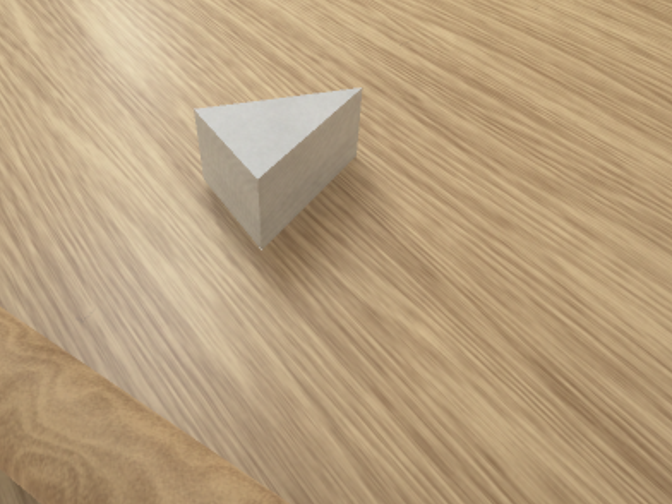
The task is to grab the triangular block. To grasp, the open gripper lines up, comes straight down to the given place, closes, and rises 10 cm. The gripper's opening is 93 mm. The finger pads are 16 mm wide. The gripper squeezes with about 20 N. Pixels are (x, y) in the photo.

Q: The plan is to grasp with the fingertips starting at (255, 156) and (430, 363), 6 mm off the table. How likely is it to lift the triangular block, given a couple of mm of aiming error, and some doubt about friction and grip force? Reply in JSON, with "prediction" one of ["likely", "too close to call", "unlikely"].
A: {"prediction": "too close to call"}
